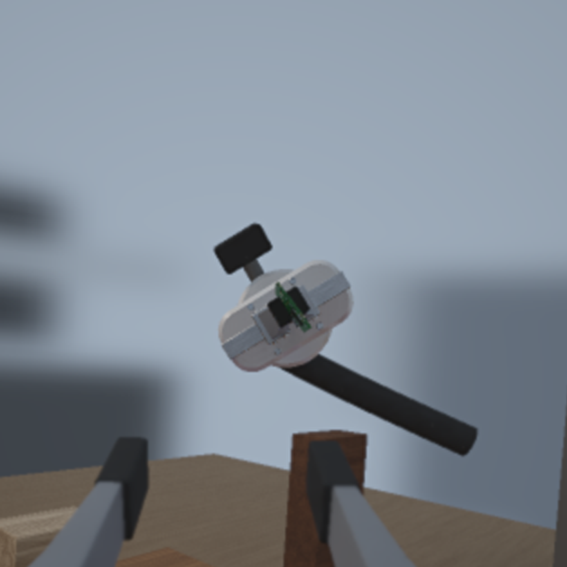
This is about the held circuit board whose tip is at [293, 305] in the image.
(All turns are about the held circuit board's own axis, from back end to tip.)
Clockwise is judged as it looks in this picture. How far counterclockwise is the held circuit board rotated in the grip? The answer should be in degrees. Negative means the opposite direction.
+6
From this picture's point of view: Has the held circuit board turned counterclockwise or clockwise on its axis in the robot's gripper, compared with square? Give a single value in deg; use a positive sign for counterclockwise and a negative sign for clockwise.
+6
